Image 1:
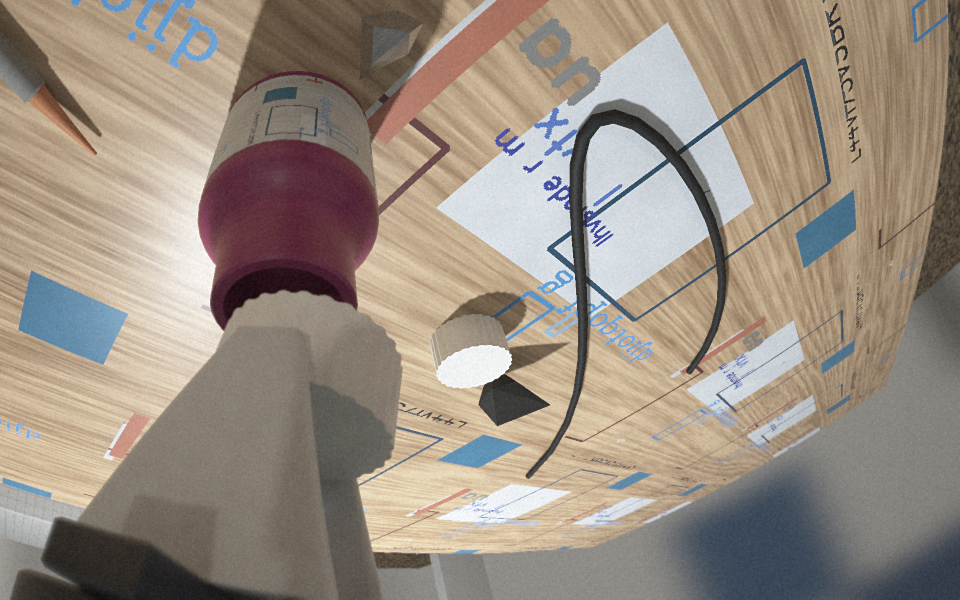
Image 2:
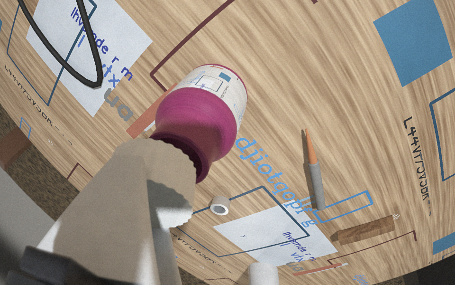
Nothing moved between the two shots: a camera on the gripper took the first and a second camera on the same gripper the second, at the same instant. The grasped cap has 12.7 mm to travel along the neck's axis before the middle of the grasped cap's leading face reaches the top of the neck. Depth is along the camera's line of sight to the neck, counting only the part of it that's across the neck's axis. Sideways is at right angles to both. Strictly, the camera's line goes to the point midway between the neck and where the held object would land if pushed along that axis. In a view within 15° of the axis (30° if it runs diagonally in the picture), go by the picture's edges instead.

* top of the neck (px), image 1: [283, 311]
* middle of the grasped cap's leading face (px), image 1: [312, 358]
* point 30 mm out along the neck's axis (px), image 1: [283, 420]
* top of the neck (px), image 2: [174, 161]
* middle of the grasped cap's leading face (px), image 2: [153, 170]
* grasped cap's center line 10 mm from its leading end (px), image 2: [149, 186]
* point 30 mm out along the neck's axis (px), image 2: [150, 204]
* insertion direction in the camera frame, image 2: [0.21, -0.58, 0.78]
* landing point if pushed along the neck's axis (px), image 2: [163, 154]
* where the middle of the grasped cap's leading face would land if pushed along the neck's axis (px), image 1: [311, 316]
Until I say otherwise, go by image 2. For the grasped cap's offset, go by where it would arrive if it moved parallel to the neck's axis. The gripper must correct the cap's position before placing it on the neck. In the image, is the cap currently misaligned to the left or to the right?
To the left
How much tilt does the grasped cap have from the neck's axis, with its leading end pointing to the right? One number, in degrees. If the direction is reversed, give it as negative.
-14.5
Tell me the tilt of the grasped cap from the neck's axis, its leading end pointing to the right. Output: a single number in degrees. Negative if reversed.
-14.5
